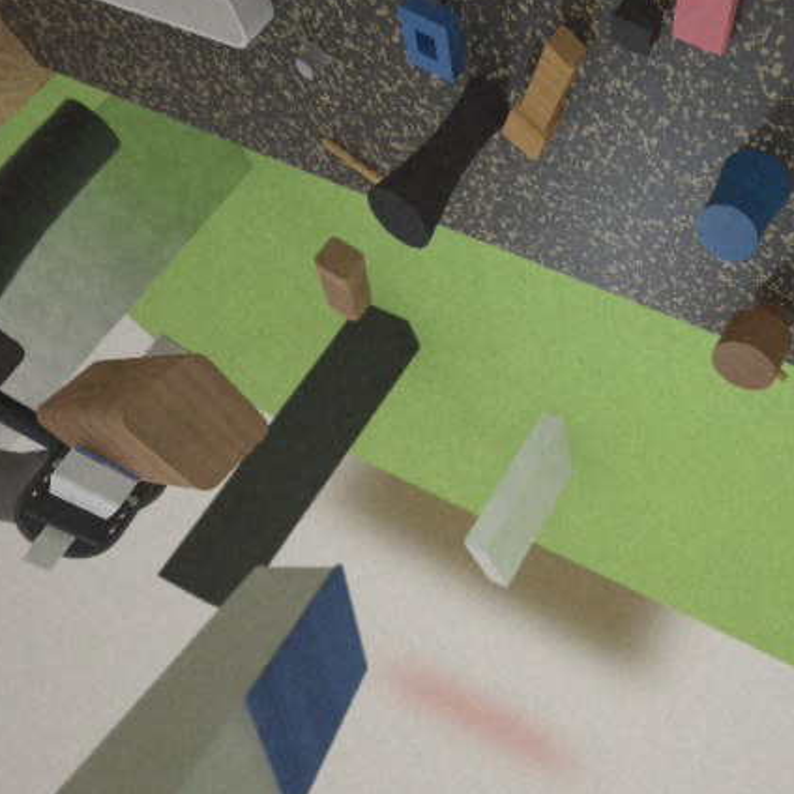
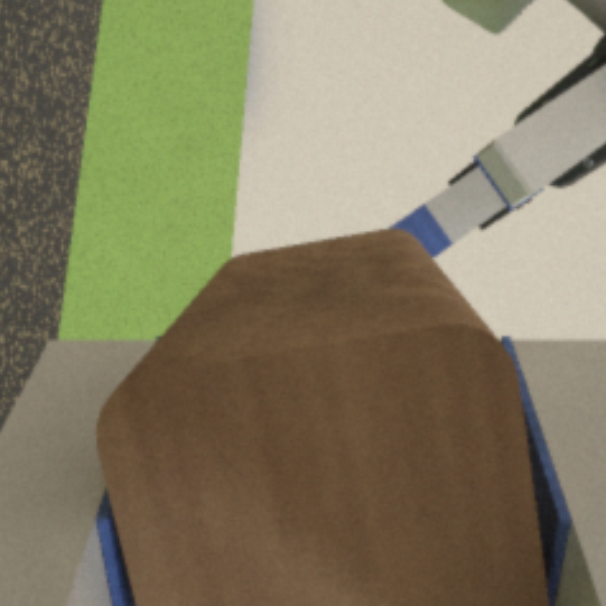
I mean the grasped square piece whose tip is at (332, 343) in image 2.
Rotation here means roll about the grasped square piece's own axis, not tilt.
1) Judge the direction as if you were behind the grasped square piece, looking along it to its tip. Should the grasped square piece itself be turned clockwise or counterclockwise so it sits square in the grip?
Clockwise
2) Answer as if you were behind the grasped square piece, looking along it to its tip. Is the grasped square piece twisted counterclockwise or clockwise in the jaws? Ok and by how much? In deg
Counterclockwise, 9.9°
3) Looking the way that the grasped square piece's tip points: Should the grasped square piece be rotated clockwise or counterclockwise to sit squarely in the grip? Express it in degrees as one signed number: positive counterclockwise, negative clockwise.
-9.9
